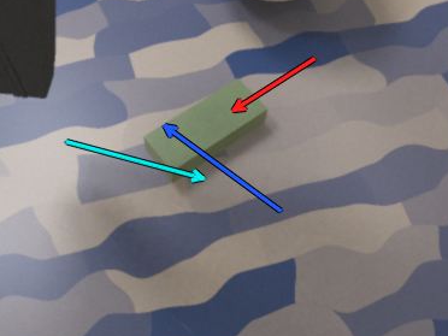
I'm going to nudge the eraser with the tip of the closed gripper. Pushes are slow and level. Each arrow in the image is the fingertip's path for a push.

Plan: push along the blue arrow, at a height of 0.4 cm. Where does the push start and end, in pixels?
From [280, 210] to [165, 126]

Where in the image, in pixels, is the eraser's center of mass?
[206, 129]

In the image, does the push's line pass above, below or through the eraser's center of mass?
Below it

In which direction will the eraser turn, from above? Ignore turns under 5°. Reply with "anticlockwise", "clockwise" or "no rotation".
clockwise
